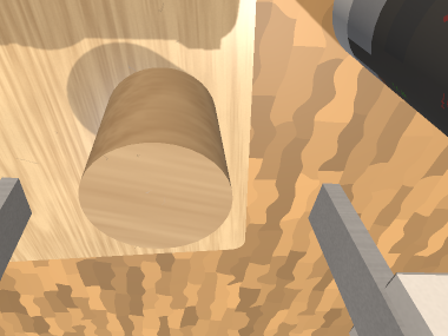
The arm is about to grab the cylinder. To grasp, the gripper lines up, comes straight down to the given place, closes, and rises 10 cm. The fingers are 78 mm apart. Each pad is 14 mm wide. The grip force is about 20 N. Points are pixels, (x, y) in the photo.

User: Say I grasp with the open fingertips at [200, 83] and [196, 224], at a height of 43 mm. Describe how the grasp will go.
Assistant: It's held firmly, and lifts cleanly.
